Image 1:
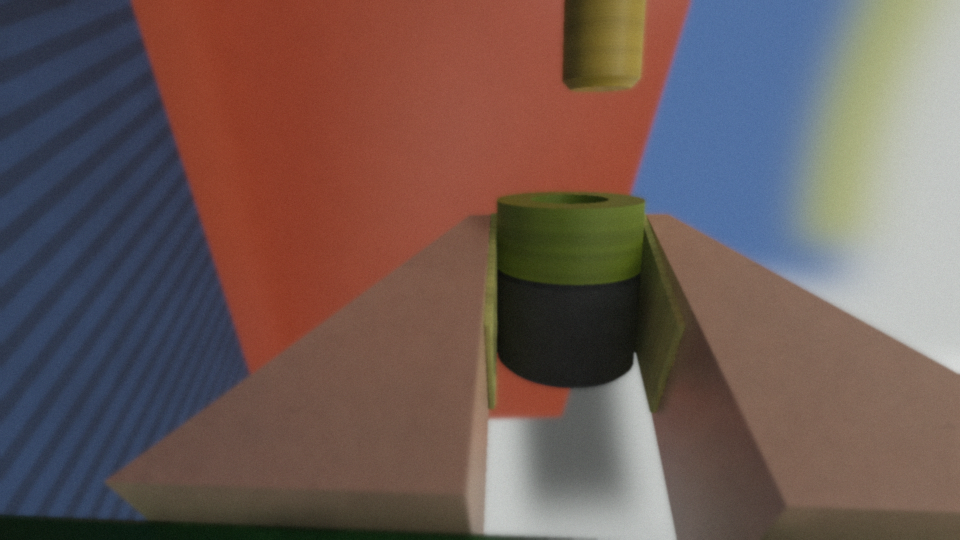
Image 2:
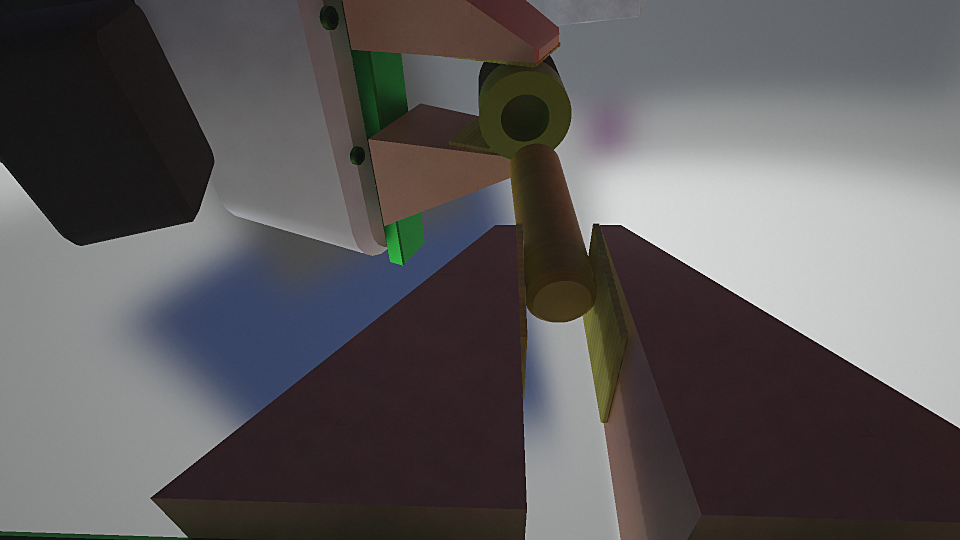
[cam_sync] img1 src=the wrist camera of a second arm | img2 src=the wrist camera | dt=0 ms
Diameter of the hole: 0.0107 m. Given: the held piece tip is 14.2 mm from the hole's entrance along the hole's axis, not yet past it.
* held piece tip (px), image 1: (600, 89)
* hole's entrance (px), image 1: (569, 198)
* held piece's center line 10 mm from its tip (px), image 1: (603, 5)
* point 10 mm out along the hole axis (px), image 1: (571, 123)
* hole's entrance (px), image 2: (525, 118)
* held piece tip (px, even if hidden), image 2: (534, 164)
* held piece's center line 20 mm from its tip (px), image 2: (545, 220)
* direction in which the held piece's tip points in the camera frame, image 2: [-0.01, -0.64, 0.77]
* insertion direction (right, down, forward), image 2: [-0.01, -0.64, 0.77]
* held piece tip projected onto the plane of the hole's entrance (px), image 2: (528, 134)
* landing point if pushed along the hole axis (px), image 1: (595, 198)
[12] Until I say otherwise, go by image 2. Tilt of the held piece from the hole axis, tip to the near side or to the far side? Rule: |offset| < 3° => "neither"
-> neither
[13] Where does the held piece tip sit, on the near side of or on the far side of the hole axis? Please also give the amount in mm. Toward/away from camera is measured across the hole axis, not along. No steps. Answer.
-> 3.7 mm to the far side
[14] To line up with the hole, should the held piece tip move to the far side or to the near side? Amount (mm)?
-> 3.7 mm to the near side
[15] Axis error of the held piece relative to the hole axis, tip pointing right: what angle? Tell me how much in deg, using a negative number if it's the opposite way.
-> 0
